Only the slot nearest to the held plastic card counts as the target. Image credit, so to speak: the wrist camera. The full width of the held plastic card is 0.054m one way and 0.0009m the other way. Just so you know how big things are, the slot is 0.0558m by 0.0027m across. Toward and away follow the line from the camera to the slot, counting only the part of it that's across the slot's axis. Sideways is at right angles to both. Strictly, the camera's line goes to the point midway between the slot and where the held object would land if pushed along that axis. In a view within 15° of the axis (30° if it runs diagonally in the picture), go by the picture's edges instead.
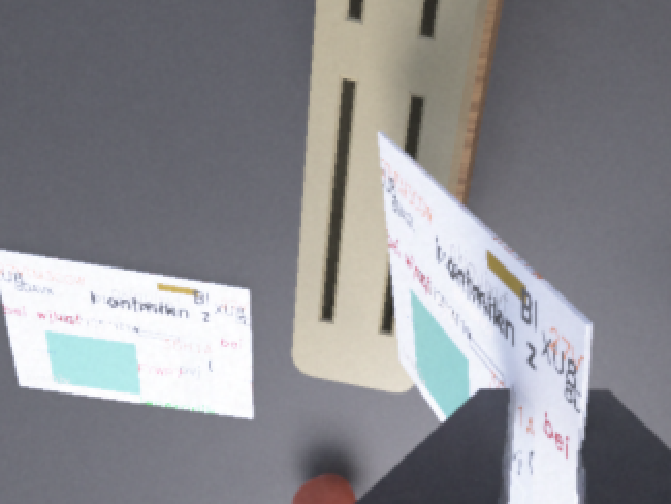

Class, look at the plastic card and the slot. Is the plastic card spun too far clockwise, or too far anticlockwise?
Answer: anticlockwise

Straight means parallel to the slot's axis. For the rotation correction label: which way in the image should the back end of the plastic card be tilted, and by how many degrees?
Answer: Left, 26°

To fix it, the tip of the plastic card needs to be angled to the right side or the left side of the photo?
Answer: It needs to be angled to the right side.

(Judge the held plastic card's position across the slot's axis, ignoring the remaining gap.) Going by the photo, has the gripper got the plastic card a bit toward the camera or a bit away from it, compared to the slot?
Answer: A bit away from the camera, 4.1 mm.

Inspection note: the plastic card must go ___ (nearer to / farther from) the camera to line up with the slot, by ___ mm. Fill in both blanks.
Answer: Nearer to, 4.1 mm

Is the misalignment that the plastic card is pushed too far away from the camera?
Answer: Yes
